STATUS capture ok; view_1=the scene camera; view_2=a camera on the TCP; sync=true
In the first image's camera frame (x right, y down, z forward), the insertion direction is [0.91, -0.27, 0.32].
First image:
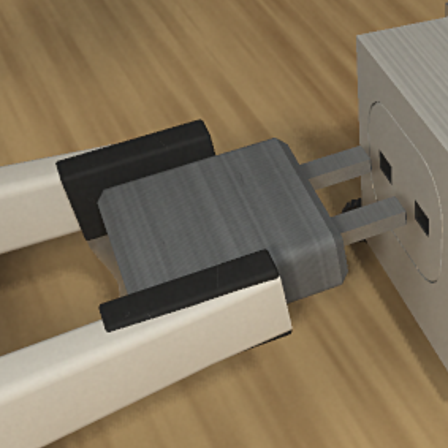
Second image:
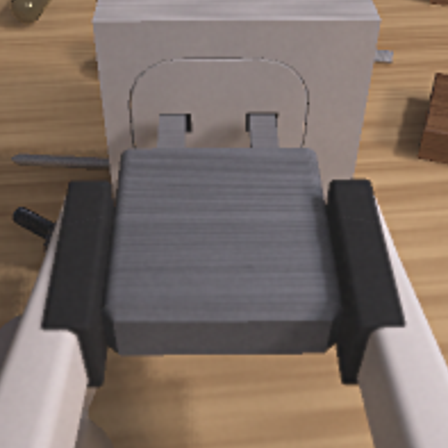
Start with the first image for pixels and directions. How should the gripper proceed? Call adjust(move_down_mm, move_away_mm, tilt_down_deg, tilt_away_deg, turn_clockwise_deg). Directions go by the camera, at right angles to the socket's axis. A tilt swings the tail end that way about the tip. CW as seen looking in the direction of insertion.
adjust(3.3, 2.1, -3, -4, 0)
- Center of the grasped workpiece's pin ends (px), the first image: (384, 183)
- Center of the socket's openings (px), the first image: (403, 192)
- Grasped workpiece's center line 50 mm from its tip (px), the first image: (182, 249)
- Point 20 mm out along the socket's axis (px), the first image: (326, 212)
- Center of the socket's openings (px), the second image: (218, 122)
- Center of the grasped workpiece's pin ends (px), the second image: (217, 120)
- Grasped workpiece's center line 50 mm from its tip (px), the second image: (221, 278)
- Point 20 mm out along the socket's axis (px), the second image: (220, 170)
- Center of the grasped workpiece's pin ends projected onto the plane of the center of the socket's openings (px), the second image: (216, 110)
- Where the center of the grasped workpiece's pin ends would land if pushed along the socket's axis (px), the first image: (402, 178)
